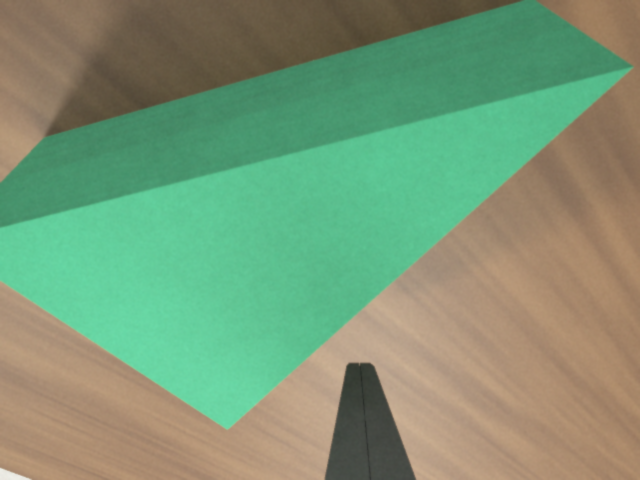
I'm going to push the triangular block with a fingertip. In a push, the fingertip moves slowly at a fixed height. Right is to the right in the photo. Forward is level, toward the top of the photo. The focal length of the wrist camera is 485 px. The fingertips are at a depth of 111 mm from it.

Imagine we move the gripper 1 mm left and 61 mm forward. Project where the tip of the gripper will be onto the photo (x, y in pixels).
(371, 121)

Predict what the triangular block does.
It slides, and turns counterclockwise by about 25° (seen from above).
